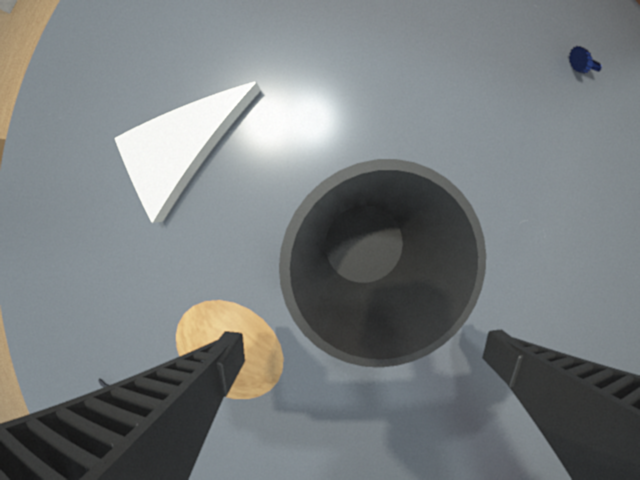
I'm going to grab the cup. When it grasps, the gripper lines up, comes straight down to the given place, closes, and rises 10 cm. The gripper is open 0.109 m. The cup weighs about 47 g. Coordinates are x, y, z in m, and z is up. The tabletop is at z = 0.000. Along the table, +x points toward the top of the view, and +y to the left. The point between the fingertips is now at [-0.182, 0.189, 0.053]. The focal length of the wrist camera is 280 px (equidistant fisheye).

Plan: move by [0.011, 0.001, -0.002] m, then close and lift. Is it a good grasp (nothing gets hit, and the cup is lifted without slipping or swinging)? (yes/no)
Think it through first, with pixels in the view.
Open fingertips: [242, 322] and [485, 321]
Their height above the table: 0.050 m
Way in: clear.
The fingers overlap it by 0.020 m from their tips.
They meet a corner or a slope.
That's too steep for friction to hold.
Answer: no

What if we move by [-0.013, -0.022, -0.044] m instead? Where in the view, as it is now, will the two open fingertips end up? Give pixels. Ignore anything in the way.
[304, 333] and [477, 329]

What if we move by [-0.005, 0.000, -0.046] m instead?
[266, 319] and [447, 320]

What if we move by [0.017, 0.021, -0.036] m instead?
[225, 286] and [424, 291]

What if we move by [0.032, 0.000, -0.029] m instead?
[256, 262] and [466, 266]
